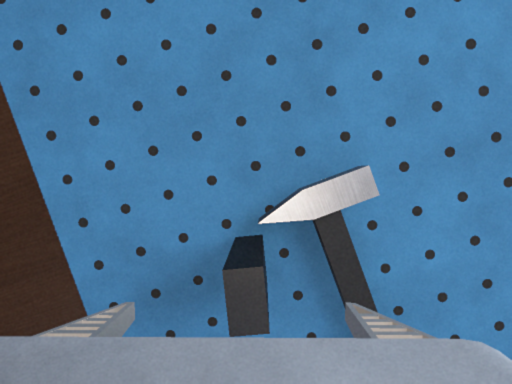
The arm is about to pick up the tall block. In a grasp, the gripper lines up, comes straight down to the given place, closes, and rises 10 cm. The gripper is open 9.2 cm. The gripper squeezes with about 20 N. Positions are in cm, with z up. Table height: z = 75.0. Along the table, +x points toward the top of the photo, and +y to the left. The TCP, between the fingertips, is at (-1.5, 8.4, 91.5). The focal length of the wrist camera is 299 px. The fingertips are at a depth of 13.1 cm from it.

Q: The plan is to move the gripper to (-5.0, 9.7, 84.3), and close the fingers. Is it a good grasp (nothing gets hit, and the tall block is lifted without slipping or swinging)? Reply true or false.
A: true

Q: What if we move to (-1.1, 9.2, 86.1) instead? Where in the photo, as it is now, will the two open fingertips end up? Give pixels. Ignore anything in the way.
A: (158, 264) and (308, 264)
